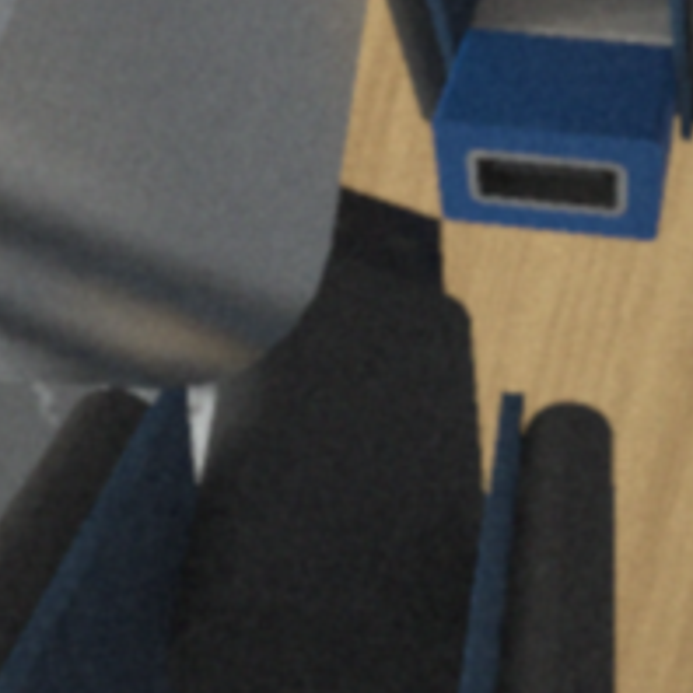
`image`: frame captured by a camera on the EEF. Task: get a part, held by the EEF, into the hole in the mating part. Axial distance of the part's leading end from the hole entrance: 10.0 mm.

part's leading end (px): (360, 215)
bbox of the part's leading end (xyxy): [276, 167, 443, 261]
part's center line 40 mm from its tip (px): (339, 642)
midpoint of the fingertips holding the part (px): (353, 551)
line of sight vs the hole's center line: 45.0°
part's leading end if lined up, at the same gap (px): (524, 269)
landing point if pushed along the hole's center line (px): (395, 131)

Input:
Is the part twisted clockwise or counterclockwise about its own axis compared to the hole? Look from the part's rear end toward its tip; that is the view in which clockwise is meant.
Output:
clockwise

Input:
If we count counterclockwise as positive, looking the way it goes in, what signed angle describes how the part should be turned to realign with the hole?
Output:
27.4°

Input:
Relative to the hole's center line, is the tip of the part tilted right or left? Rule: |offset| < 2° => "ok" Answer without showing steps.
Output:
left

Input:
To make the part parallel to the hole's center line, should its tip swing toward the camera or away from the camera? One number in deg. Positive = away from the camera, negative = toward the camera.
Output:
-16.9

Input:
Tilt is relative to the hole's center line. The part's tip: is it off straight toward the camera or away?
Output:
Away, by 16.9°.

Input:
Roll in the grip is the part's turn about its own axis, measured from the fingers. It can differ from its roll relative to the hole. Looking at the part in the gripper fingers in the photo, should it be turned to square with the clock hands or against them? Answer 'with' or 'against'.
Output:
against

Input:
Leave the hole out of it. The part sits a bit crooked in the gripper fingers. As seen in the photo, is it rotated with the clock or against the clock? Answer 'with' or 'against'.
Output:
with

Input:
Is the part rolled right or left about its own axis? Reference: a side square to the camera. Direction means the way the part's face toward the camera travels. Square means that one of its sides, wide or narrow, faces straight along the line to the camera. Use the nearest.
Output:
right
